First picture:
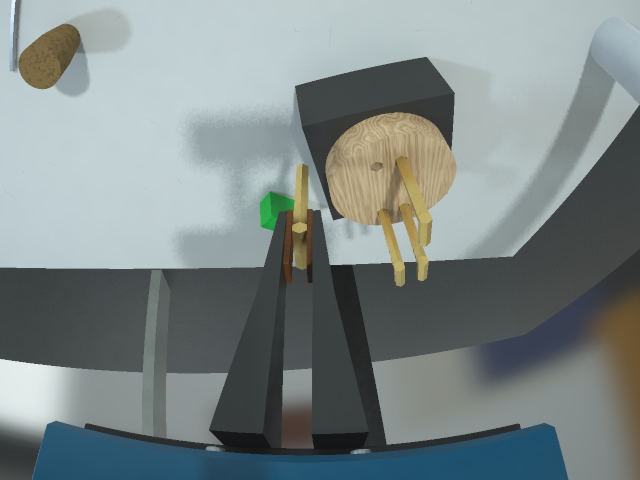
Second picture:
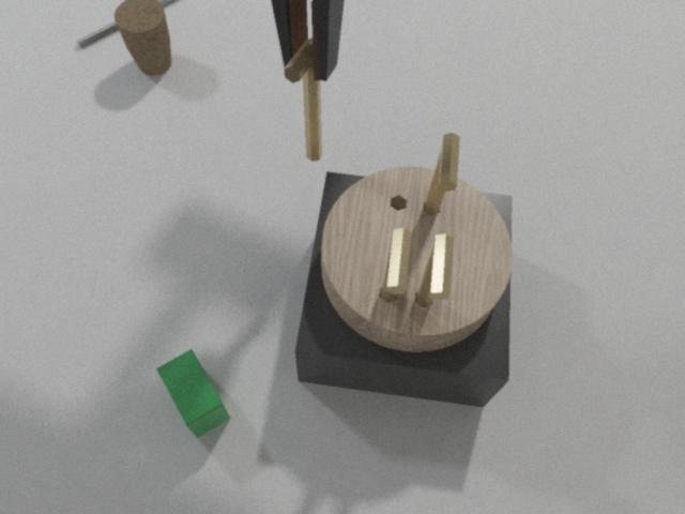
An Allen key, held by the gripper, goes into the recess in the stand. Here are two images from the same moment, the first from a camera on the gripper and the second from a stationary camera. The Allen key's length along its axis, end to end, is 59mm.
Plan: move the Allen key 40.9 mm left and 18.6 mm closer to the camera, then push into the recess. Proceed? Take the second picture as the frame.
Not yet. That move goes the wrong way. Tilt the Allen key's back end 3° right and 15° closer to the camera, pivoting on its leading end. Roll it 12° counterclockwise, as seen from its back end. Move the Allen key 40.9 mm right and 18.6 mm closer to the camera. Then push it straight in.
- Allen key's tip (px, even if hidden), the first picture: (302, 168)
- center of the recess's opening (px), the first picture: (376, 167)
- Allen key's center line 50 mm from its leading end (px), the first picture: (300, 226)
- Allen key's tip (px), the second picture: (314, 157)
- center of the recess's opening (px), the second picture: (398, 202)
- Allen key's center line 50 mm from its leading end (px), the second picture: (310, 60)
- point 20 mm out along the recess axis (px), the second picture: (403, 178)
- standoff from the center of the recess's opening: 3.4 mm
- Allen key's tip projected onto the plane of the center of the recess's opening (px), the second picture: (314, 161)
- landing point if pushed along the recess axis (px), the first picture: (302, 164)
